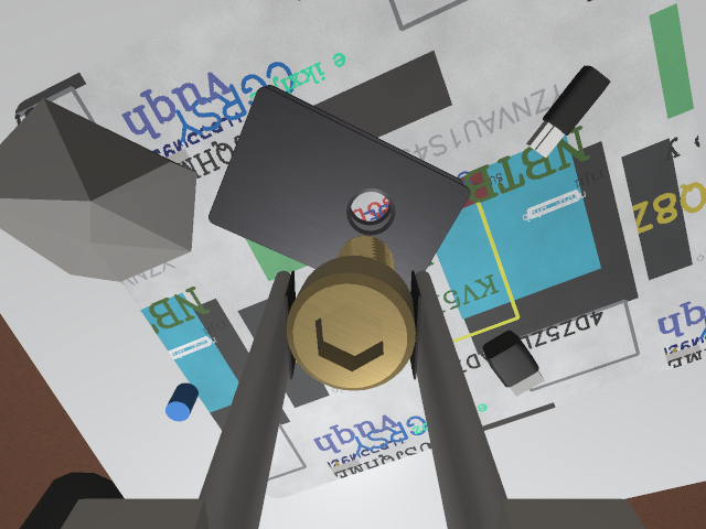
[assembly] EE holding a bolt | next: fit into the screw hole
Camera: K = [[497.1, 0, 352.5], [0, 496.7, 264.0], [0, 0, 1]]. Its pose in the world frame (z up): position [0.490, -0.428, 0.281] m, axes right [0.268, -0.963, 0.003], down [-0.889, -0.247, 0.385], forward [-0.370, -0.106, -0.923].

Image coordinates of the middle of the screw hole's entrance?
[370, 212]
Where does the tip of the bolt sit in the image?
[365, 261]
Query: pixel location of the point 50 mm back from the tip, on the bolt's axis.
[353, 320]
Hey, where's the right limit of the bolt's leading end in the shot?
[391, 259]
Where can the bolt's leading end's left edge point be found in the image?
[339, 263]
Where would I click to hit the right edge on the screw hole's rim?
[391, 210]
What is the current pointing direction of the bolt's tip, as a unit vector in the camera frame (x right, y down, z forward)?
[0.09, -0.30, 0.95]
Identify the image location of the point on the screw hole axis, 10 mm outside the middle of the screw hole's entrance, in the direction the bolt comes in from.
[371, 217]
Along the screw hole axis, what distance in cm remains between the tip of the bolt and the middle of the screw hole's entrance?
8.90 cm
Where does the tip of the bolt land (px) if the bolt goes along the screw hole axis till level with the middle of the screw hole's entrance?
[360, 195]
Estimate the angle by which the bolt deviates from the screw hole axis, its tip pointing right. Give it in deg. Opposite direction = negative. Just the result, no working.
5
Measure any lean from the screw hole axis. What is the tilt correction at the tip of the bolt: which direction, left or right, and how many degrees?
Left, 5°
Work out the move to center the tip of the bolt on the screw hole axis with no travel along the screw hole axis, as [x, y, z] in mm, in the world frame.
[-7.0, -7.4, 0.0]
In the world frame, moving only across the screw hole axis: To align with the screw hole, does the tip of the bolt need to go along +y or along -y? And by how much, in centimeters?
-y, 0.74 cm
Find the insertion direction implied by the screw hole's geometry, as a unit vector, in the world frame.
[0.00, 0.00, -1.00]
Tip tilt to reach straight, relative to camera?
5° toward the camera.
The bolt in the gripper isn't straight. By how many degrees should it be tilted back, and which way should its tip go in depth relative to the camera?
5°, tip toward the camera
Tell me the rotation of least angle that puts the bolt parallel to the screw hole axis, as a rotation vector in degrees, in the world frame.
[6, -3, 0]
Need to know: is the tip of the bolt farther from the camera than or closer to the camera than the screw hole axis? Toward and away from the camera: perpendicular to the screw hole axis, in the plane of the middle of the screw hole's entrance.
closer
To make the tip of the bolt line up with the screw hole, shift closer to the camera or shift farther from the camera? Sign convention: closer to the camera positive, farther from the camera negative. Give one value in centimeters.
-0.92
